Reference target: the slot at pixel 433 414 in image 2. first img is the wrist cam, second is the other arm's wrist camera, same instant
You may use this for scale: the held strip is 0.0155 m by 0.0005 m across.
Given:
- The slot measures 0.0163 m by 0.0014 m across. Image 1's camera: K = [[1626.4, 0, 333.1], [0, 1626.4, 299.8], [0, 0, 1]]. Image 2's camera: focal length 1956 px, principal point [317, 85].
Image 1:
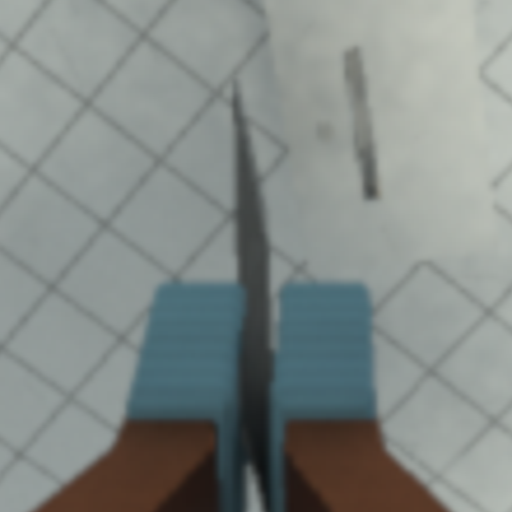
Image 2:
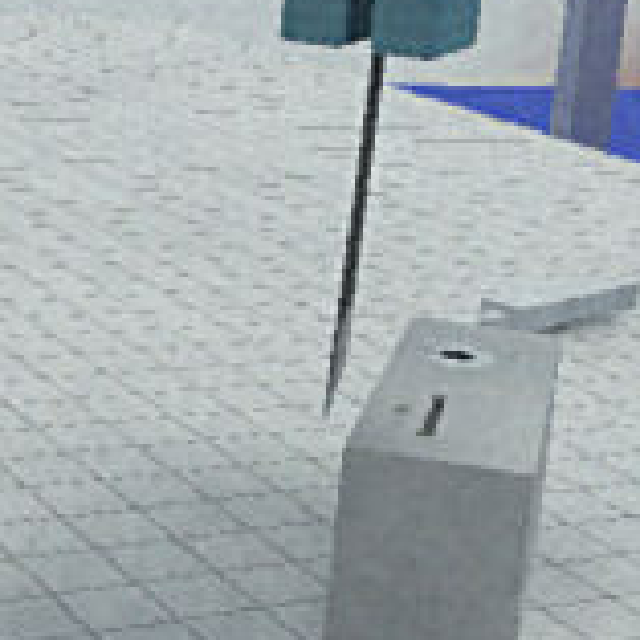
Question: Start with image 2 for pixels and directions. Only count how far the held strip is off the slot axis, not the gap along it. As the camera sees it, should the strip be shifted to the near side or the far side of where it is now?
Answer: the near side

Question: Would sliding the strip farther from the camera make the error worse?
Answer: Yes

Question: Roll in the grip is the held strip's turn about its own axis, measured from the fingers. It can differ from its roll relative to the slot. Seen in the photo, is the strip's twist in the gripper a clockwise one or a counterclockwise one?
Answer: It's a counterclockwise twist.

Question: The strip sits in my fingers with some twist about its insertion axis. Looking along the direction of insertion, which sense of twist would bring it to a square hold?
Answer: Clockwise

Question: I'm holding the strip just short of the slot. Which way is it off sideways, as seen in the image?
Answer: Left.

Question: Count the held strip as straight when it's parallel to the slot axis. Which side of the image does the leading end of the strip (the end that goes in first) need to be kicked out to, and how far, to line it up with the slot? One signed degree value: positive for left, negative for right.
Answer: -2°

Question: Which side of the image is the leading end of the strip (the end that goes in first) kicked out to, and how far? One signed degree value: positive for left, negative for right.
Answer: 2°

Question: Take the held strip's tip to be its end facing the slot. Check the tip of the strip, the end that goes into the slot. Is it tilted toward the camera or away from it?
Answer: Away from it

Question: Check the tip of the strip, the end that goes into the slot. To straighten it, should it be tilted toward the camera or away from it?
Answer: Toward the camera
